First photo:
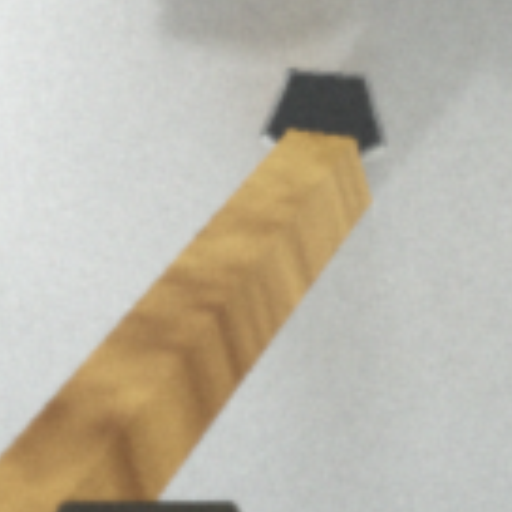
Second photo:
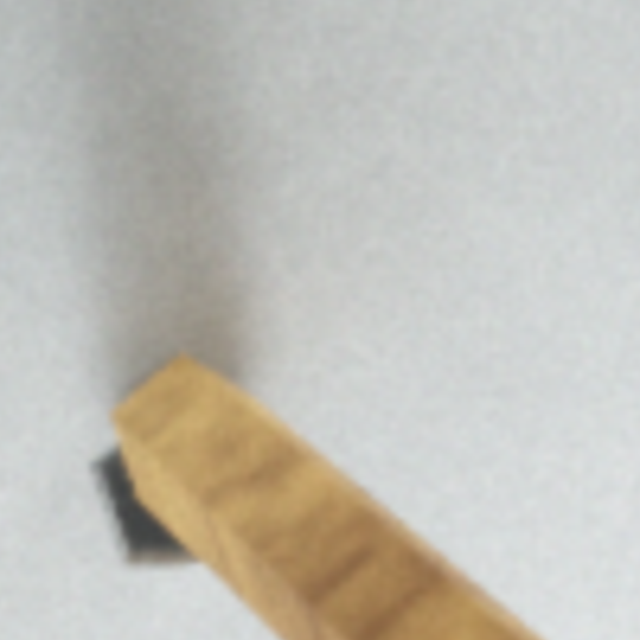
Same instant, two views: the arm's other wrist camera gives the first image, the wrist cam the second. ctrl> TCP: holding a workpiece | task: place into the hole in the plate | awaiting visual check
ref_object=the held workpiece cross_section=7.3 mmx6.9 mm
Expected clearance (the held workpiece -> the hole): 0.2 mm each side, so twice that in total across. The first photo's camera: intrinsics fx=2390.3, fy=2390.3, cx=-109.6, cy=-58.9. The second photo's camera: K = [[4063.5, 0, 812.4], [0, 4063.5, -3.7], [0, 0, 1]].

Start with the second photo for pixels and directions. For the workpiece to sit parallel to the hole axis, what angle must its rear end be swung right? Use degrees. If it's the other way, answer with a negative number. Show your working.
Leading end at (180, 427)
30 mm back along its center line: (377, 606)
If it were straight, that would be at (223, 629)
The difference has a component of 156.0 px right
At about 24.68 px/mm, that's 156.0 / 24.68 = 6.3 mm
Its rear end leans asin(6.3 / 30) = 12° that way, so its leading end points left
=> -12
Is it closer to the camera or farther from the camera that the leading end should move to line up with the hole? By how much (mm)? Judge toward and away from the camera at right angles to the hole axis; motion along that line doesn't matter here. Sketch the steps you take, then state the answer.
The second photo: leading end at (180, 427), hole at (180, 490)
The first photo: leading end at (322, 175), hole at (324, 124)
Let g be the gap along the axis, d the offset away from the second photo's camera, and s the offset to the right in the second photo
s ≈ 0.6 mm
In the second photo it looks -2.9 mm out along the axis: 0.29 g + 0.96 d = -2.9
In the first photo it looks 3.4 mm out along the axis: 0.3 g - 0.92 d + 0.24 s = 3.4
Solving: g = 0.8 mm, d = -3.3 mm
=> Farther, 3.3 mm
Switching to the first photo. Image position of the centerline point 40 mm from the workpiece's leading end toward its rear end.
(132, 411)
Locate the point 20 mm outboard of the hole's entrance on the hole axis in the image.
(312, 225)
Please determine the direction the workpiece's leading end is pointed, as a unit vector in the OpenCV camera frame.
[0.41, -0.23, 0.88]
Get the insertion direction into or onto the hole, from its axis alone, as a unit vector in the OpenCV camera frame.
[0.21, -0.23, 0.95]
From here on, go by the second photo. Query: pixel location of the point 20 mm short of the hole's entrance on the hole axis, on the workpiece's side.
(207, 623)
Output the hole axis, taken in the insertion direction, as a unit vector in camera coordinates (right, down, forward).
[-0.21, -0.17, 0.96]
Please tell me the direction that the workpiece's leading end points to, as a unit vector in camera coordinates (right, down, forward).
[-0.41, -0.15, 0.90]
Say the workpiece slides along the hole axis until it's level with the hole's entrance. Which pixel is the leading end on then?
(179, 422)
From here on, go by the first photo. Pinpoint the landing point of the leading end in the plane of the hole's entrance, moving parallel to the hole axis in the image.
(322, 171)
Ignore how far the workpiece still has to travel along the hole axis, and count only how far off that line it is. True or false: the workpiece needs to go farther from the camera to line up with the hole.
False
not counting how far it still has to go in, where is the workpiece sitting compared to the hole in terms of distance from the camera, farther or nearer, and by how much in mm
farther, 3.3 mm
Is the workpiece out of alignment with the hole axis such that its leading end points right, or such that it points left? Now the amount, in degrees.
Right, 12 degrees
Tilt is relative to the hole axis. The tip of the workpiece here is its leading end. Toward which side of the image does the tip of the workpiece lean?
Right
